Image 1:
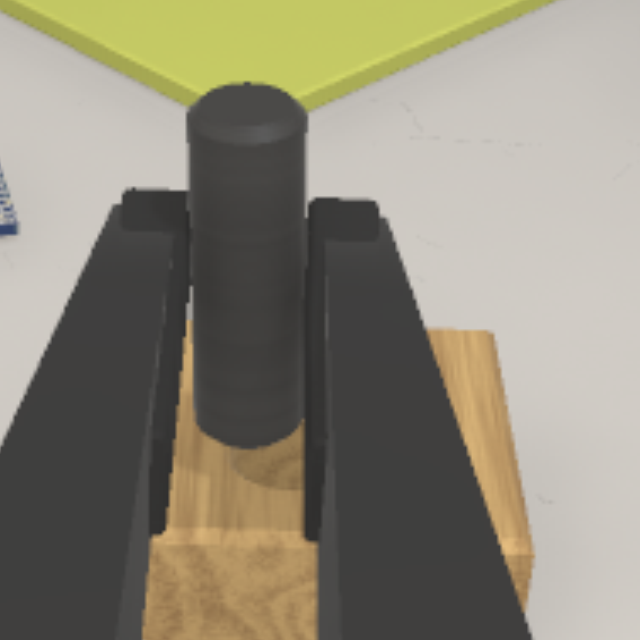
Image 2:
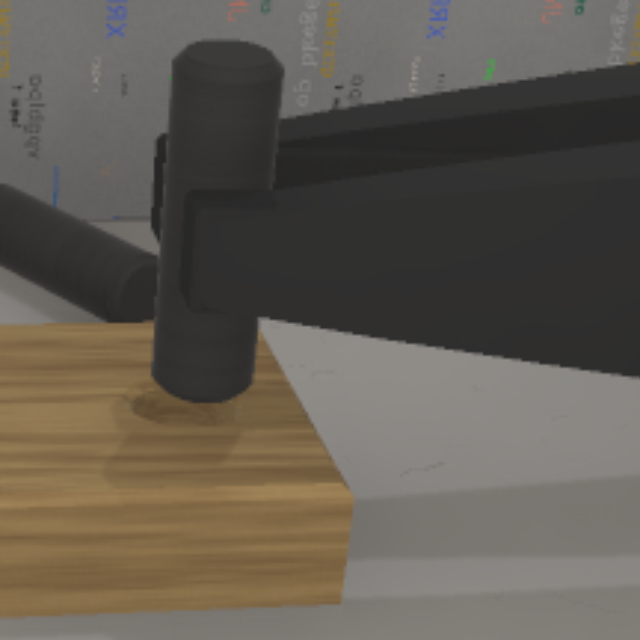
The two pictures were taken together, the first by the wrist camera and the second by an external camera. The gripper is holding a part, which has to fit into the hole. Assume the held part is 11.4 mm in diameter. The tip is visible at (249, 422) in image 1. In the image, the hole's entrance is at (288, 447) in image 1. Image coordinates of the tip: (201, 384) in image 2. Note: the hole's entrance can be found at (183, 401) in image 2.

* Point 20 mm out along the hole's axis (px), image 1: (299, 288)
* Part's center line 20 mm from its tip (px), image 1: (247, 258)
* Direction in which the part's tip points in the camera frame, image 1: [-0.02, 0.87, 0.49]
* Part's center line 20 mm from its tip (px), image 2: (215, 214)
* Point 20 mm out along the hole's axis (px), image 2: (195, 232)
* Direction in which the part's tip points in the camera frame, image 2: [-0.06, 0.82, 0.57]
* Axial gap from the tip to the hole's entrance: 3.9 mm
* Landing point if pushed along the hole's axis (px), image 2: (199, 416)
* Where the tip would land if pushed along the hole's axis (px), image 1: (247, 451)

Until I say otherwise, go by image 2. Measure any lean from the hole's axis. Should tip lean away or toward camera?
toward

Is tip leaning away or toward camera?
away

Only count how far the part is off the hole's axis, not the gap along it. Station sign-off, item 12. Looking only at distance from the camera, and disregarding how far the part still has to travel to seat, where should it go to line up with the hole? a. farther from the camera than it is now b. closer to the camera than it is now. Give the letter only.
a
